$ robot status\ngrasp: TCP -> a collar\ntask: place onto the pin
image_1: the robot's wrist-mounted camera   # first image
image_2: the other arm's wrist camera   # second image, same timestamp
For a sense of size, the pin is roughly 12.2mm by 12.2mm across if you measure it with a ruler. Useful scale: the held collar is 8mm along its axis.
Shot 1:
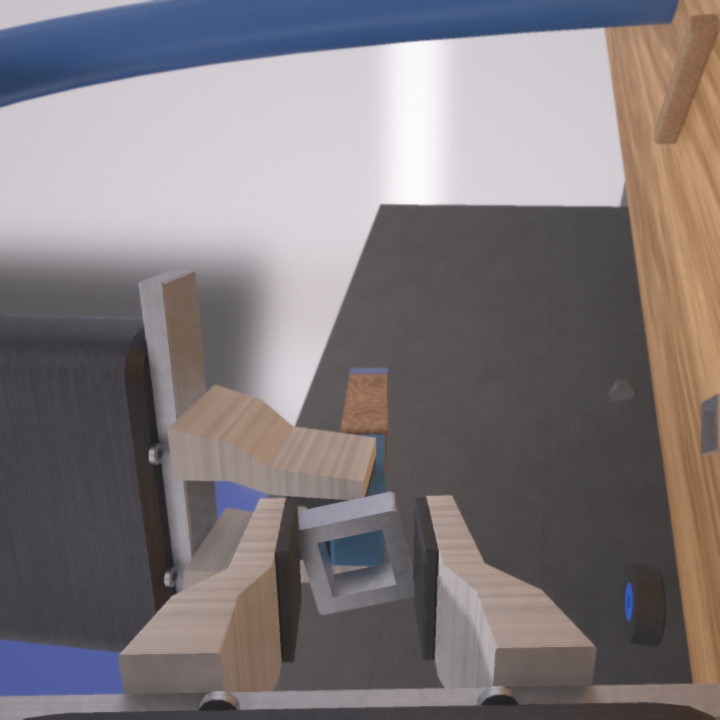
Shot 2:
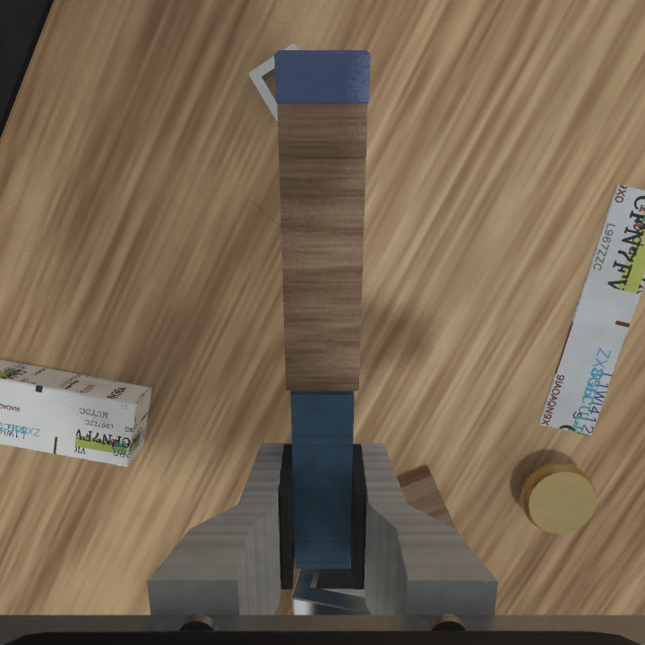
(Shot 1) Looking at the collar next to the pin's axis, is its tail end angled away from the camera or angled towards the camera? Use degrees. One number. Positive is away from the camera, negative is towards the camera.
-0.4
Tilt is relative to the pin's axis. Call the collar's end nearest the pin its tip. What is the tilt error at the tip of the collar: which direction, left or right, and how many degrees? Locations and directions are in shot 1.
Left, 2.9°
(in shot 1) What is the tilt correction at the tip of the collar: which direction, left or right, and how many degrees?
Right, 2.9°
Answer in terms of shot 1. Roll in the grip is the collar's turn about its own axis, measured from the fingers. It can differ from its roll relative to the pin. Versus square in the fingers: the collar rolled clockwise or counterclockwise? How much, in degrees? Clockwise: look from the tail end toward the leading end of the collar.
counterclockwise, 12.5 degrees
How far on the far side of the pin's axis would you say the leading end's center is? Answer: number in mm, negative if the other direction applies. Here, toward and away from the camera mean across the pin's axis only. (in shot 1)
-5.0
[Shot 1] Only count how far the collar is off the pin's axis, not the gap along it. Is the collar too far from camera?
No
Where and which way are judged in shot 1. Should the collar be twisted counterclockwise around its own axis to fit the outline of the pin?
no
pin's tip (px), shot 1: (357, 545)
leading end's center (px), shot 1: (356, 542)
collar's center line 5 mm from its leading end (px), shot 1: (357, 556)
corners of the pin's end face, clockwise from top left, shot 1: (334, 525), (380, 526), (380, 565), (335, 565)
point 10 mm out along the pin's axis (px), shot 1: (355, 574)
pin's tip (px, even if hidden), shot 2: (322, 550)
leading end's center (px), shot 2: (343, 568)
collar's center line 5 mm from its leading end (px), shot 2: (342, 582)
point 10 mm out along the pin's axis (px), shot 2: (322, 581)
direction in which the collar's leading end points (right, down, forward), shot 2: [0.00, -0.89, -0.45]
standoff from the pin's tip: 5.9 mm
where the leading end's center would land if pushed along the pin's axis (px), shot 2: (343, 550)
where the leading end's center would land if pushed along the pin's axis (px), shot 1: (358, 526)
